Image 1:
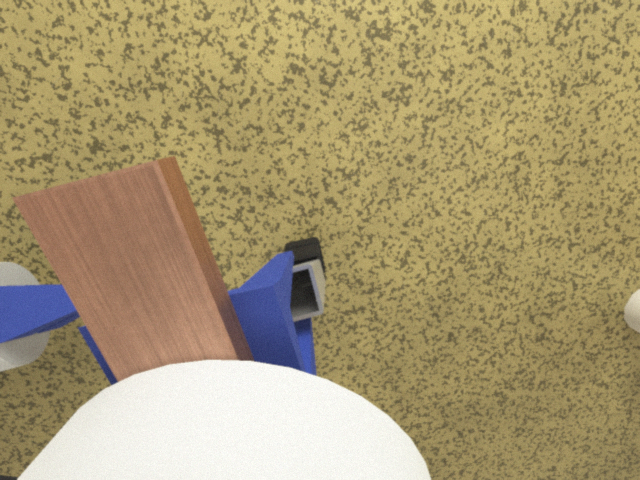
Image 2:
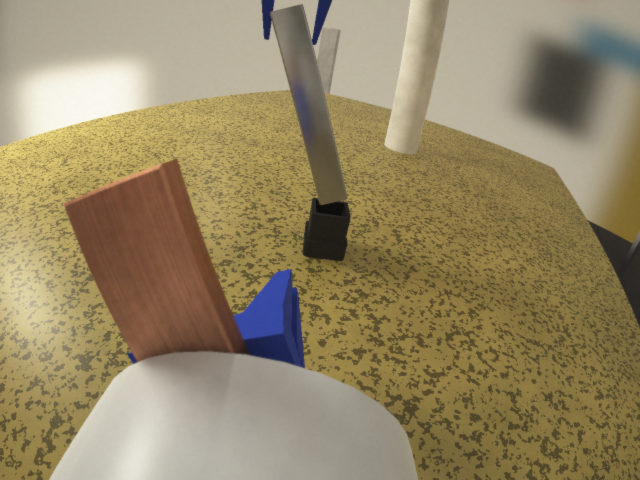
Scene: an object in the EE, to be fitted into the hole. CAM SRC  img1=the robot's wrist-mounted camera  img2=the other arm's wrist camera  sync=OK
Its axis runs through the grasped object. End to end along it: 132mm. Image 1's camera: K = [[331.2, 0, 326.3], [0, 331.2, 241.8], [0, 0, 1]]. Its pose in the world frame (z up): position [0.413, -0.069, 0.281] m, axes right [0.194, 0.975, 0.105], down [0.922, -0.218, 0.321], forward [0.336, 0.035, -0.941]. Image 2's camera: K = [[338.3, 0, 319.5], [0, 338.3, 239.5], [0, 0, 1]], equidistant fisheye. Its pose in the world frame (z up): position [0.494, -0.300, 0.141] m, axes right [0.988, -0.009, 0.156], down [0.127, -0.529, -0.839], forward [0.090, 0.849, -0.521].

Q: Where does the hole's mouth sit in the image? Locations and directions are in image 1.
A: (306, 271)
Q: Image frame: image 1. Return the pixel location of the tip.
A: (310, 274)
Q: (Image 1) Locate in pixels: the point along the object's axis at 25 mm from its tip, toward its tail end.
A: (308, 276)
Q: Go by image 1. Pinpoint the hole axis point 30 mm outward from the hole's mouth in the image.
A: (308, 287)
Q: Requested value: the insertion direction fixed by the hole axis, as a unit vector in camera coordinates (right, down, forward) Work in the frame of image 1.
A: [-0.11, -0.32, 0.94]
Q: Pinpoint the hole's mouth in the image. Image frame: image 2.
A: (330, 207)
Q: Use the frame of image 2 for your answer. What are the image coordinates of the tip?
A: (332, 196)
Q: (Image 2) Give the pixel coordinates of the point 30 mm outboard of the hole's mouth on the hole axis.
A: (338, 169)
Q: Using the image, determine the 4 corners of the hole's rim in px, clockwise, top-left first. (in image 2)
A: (316, 199), (344, 203), (346, 216), (316, 212)
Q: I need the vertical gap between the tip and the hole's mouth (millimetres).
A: 8.2
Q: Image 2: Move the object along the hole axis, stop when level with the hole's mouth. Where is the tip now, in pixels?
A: (330, 206)
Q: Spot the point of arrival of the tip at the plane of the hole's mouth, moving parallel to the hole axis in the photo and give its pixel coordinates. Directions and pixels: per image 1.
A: (309, 270)
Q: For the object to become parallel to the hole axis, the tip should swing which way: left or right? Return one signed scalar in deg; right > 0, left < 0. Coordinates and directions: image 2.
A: -21.3
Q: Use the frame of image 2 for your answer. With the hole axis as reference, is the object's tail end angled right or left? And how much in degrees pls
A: 21.3° left
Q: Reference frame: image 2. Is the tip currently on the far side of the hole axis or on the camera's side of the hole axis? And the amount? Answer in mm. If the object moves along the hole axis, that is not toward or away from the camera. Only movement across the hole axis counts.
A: 2.7 mm to the far side
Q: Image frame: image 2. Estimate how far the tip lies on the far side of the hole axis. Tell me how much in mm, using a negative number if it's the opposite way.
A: +2.7
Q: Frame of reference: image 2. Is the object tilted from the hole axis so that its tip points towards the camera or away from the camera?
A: away
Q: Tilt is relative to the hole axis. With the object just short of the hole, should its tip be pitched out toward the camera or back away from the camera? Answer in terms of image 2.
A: Out toward the camera
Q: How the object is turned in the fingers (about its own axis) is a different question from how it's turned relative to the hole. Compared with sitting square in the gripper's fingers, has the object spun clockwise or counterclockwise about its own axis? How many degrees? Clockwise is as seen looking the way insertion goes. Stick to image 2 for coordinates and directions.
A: 0.2° counterclockwise
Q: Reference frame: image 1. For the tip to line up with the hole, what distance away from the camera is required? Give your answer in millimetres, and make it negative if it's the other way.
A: +0.3
